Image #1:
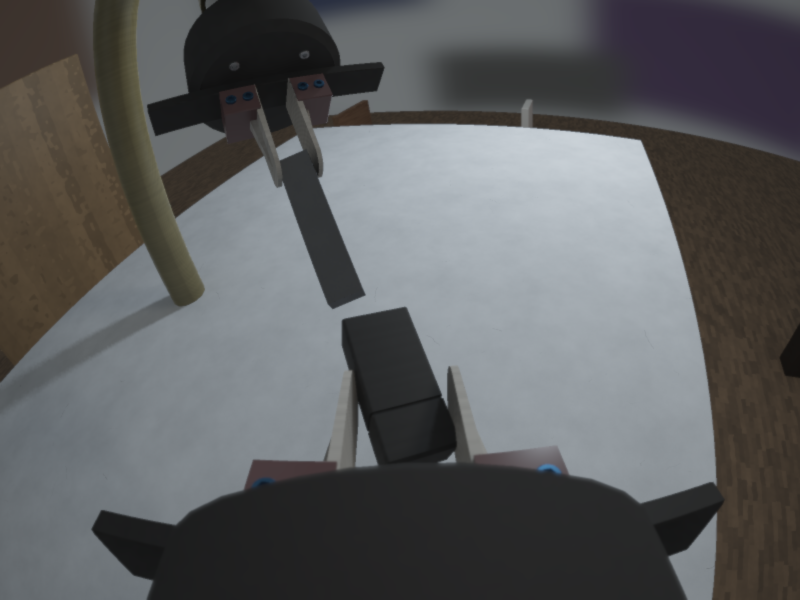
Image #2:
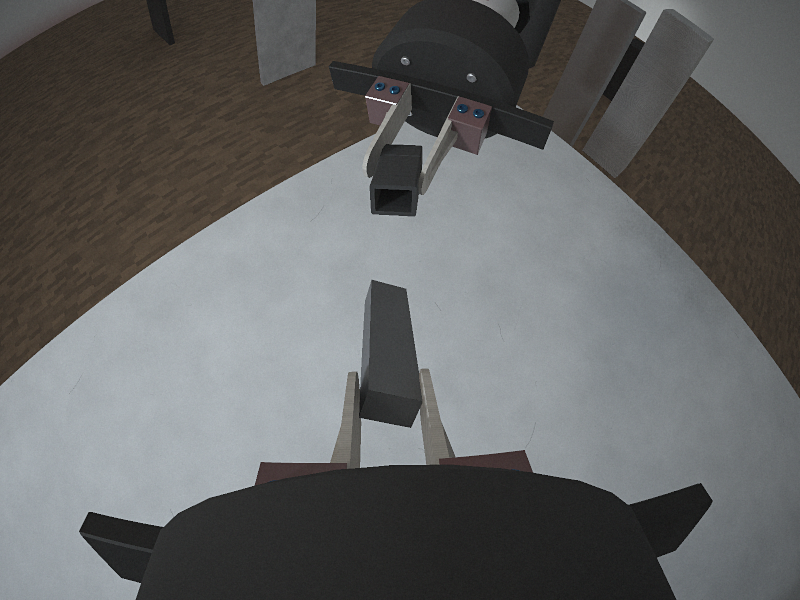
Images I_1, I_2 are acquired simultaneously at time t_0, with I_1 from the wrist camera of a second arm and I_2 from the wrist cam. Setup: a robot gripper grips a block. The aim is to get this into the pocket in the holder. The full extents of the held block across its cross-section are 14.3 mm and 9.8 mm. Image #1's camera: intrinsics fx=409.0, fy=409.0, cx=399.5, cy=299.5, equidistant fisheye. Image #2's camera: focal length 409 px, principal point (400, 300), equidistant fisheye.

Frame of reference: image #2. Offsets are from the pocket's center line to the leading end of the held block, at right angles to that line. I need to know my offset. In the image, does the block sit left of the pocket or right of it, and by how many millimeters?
Right of it, 4.5 mm

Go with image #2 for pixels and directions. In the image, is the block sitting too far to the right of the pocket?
Yes

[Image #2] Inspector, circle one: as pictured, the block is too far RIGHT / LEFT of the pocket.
Right

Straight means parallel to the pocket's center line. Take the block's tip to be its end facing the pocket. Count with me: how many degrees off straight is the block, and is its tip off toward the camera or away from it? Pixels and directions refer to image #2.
21 degrees, away from the camera.

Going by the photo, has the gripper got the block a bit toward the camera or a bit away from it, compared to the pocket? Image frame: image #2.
A bit away from the camera, 25.0 mm.

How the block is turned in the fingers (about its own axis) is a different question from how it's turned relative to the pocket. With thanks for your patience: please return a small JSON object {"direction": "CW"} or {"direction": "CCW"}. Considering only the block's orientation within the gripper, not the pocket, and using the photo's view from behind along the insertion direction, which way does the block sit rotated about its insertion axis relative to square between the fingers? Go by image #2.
{"direction": "CW"}

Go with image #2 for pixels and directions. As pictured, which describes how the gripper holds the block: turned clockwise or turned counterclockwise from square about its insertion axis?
It's held turned clockwise from square.

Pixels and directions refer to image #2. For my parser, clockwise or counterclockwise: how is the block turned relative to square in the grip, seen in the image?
clockwise

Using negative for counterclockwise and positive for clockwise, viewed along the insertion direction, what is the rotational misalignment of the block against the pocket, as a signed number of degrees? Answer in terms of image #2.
+17°

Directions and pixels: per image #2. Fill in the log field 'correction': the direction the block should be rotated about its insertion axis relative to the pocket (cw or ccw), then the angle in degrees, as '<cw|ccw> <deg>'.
ccw 17

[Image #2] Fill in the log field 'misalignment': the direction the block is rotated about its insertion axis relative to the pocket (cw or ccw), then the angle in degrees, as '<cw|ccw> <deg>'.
cw 17

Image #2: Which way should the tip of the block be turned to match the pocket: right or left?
Right

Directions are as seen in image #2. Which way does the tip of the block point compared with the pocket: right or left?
Left

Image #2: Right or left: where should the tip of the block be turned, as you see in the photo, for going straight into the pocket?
right
